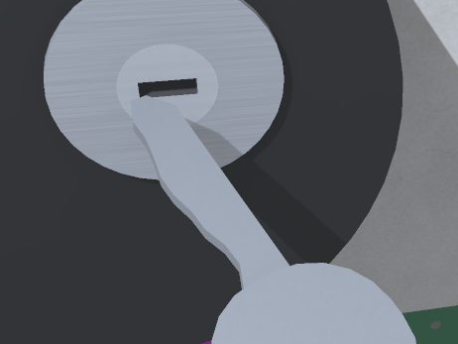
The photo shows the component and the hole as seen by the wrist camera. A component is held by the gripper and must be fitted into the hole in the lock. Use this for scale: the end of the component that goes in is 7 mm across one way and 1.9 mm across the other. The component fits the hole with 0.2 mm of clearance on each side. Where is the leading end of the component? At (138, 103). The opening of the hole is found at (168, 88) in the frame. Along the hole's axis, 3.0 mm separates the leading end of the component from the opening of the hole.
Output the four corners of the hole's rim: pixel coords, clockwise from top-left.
(137, 82), (196, 78), (197, 93), (139, 98)

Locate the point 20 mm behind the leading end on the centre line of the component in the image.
(219, 219)

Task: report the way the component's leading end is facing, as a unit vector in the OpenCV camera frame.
[-0.57, -0.76, 0.33]

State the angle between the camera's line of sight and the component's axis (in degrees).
54

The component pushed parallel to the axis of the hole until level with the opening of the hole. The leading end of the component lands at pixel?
(137, 89)

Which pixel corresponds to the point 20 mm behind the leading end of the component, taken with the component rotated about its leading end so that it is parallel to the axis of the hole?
(150, 206)

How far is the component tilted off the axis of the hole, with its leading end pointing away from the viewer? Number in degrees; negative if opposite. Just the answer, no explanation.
-16

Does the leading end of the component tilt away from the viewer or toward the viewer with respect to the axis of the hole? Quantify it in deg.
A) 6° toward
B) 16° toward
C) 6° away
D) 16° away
B

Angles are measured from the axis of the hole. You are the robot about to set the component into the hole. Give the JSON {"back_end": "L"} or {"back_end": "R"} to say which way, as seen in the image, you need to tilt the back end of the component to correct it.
{"back_end": "L"}

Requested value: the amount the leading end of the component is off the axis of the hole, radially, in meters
0.0039
